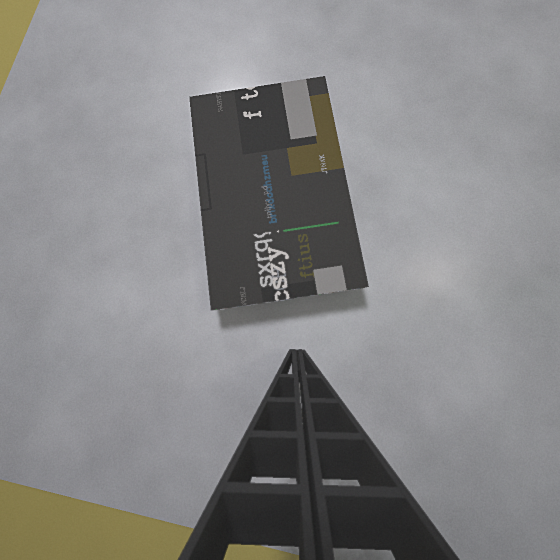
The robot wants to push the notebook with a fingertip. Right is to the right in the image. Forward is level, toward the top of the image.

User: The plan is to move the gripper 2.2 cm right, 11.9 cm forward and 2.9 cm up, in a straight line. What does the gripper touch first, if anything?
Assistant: Nothing
